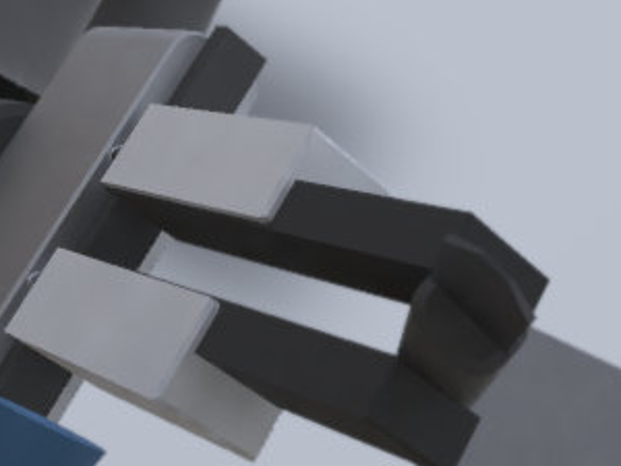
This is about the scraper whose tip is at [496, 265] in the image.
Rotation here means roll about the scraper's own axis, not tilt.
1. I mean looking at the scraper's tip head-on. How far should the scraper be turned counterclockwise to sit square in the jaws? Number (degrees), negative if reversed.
17
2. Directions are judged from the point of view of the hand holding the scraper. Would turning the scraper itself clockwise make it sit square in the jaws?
yes
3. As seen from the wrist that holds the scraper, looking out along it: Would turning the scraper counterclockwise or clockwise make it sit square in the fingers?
clockwise
